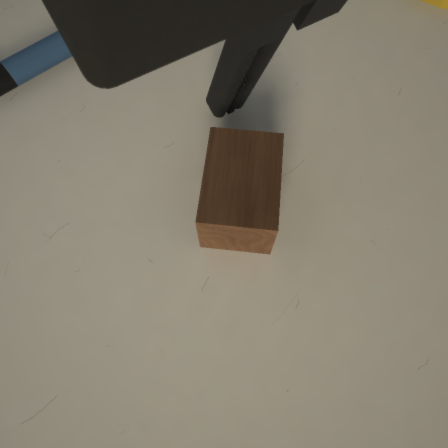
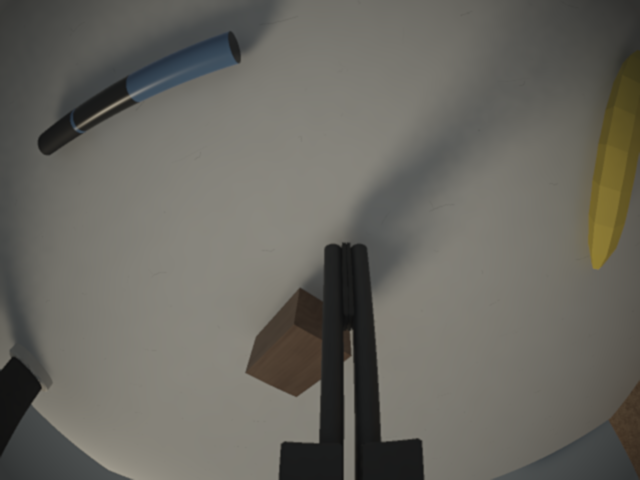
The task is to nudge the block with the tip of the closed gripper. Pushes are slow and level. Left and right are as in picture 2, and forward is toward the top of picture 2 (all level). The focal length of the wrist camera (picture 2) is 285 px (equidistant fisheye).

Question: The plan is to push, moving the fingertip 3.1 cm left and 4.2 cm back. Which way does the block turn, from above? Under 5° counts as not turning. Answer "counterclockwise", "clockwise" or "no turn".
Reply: counterclockwise

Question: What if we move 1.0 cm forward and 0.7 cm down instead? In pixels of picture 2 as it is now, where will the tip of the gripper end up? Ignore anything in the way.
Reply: [345, 227]

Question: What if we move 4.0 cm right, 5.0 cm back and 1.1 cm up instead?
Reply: [413, 341]

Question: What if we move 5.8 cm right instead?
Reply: [455, 253]

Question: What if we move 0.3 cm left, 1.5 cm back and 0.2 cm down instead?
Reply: [337, 276]

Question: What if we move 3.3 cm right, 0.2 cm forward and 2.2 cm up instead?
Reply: [424, 272]

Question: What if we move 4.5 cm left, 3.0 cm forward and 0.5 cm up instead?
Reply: [246, 194]

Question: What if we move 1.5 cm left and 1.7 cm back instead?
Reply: [313, 281]
